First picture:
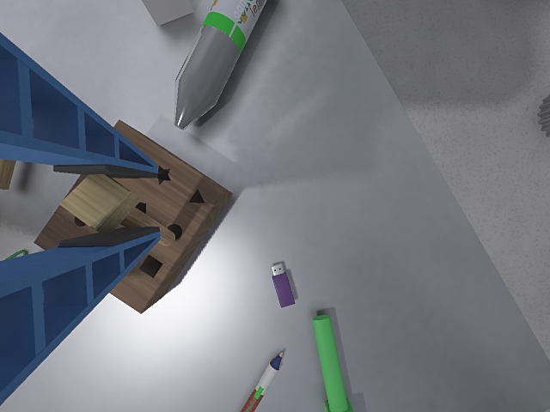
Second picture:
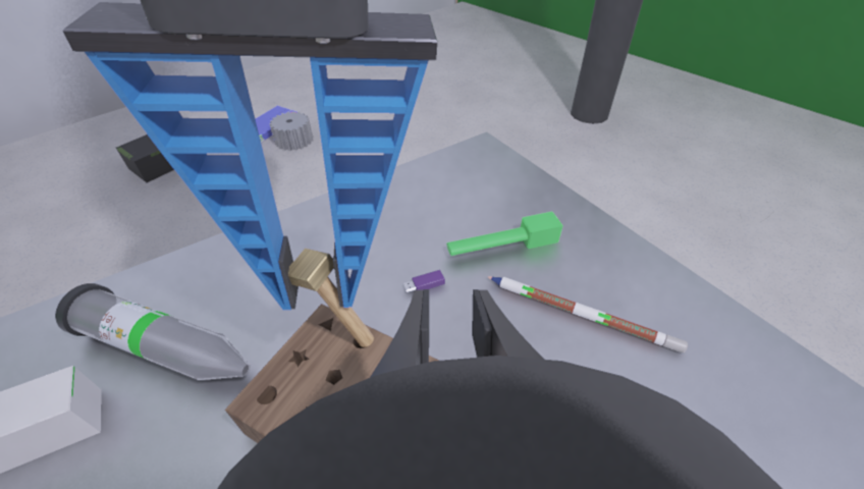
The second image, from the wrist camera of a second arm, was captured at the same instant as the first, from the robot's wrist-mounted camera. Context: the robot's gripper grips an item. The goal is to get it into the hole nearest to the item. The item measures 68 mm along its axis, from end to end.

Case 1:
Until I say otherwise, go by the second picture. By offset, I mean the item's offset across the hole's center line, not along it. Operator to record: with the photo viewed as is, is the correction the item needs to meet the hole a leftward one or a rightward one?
Leftward
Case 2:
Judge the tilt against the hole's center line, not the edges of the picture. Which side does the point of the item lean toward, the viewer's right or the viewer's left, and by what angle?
The viewer's right, 16.8°
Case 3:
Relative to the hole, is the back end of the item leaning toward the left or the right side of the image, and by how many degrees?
Toward the left side, 16.8 degrees
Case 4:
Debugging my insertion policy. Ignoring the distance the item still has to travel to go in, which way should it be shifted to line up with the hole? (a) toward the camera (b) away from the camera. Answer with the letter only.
b
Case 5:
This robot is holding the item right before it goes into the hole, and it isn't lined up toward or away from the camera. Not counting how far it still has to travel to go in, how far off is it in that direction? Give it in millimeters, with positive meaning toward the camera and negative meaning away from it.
+2.8 mm
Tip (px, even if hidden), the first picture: (168, 238)
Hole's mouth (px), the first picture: (174, 231)
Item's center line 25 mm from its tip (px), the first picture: (149, 228)
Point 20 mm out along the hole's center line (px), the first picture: (159, 234)
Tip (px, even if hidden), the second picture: (367, 340)
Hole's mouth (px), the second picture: (361, 341)
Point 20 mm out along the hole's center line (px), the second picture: (356, 320)
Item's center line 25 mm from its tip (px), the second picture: (347, 315)
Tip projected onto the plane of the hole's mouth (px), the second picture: (367, 344)
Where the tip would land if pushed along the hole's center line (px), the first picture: (170, 238)
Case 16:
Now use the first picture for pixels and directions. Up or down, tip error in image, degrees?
Down 16.7°
